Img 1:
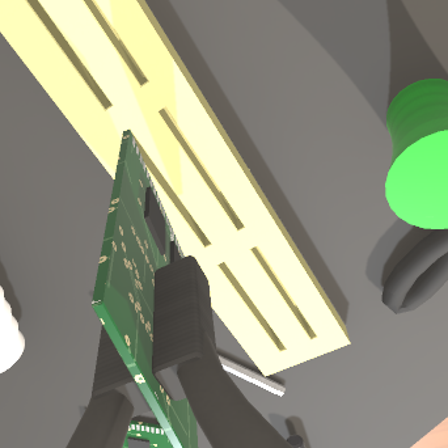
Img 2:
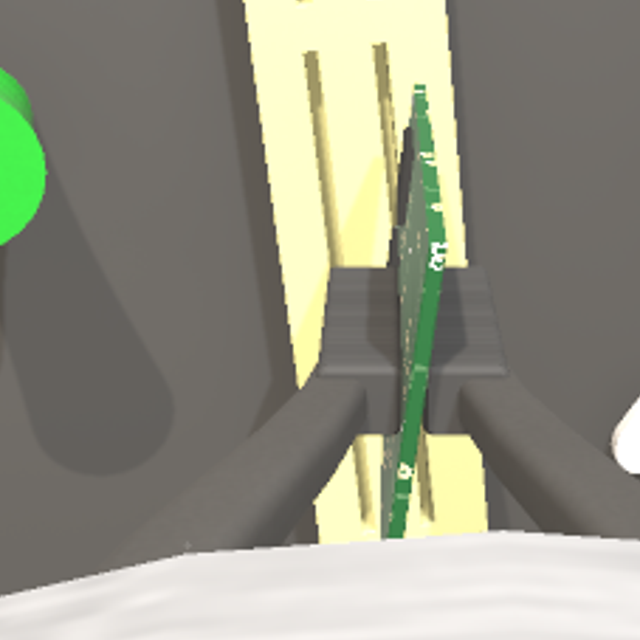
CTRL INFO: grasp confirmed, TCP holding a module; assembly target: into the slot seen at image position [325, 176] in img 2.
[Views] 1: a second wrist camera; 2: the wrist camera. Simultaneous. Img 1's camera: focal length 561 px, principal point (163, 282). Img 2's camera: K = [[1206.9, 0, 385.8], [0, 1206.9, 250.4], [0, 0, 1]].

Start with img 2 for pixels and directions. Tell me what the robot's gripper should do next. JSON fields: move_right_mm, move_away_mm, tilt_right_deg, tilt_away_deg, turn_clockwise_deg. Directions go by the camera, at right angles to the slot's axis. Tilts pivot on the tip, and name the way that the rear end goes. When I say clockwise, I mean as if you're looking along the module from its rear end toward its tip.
{"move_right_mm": -10.1, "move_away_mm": -4.1, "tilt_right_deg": 4, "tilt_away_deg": 1, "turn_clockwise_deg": -13}
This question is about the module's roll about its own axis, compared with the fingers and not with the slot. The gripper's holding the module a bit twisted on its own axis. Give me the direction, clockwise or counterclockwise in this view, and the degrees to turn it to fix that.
Counterclockwise, 7°
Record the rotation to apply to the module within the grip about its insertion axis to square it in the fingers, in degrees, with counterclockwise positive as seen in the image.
+7°
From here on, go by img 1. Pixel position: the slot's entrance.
(203, 172)
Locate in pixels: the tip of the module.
(157, 201)
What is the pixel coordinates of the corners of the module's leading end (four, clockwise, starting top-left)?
(123, 131), (130, 128), (187, 261), (181, 263)
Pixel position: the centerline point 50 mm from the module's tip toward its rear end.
(153, 341)
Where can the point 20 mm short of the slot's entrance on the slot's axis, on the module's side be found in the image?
(202, 214)
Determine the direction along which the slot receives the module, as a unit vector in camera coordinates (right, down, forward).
[0.07, -0.60, 0.80]
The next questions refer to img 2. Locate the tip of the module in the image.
(403, 209)
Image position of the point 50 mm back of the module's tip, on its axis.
(409, 366)
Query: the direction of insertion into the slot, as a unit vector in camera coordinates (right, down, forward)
[-0.08, -0.35, 0.93]
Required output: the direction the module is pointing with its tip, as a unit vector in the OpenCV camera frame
[0.00, -0.35, 0.93]
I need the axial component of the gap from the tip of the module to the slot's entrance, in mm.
9.5 mm
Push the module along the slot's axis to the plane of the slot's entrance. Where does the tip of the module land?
(397, 189)
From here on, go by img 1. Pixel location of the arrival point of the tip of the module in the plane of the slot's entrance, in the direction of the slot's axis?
(160, 182)
